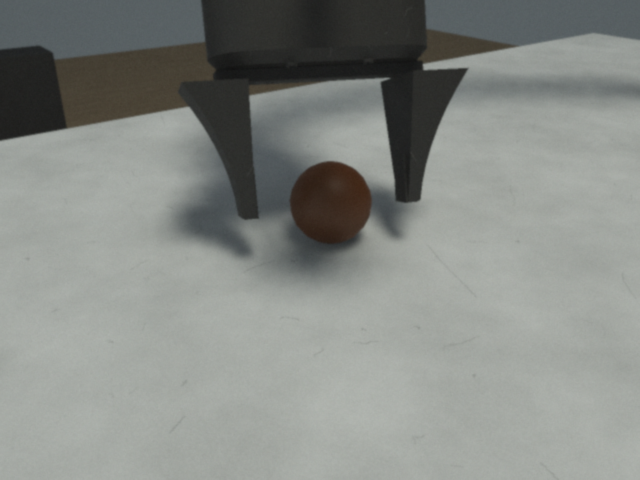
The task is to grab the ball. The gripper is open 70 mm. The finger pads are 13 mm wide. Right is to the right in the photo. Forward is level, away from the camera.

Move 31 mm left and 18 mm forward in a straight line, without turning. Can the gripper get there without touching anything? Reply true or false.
false
